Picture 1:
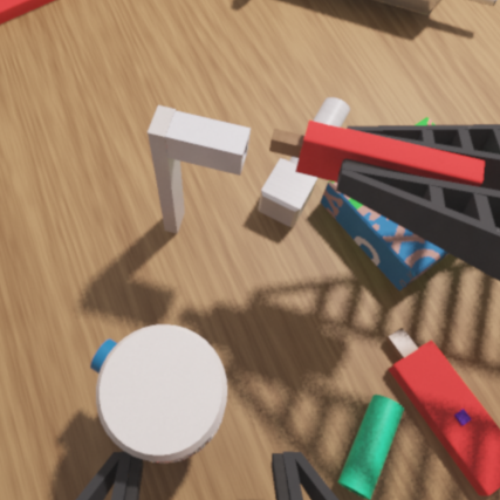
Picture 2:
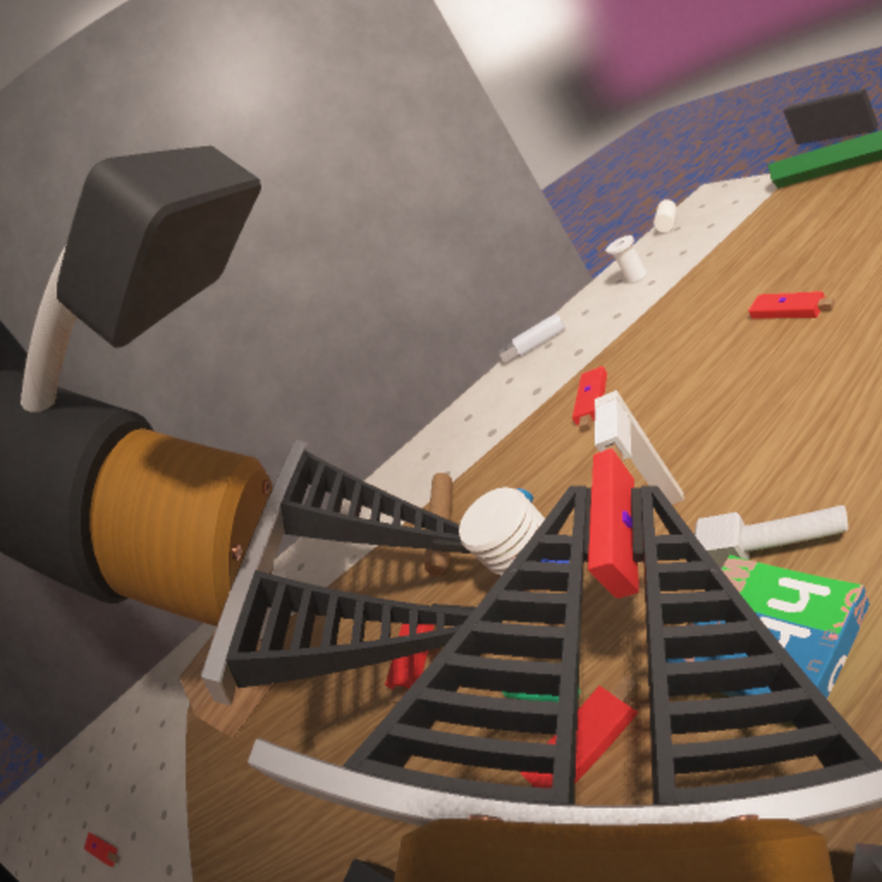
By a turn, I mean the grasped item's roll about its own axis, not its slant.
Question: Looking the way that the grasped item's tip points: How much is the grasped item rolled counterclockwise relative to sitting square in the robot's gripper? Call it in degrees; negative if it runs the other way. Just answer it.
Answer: 27.3

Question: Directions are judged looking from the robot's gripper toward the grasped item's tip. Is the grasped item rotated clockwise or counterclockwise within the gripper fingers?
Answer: Counterclockwise

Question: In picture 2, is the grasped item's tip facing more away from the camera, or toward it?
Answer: Away
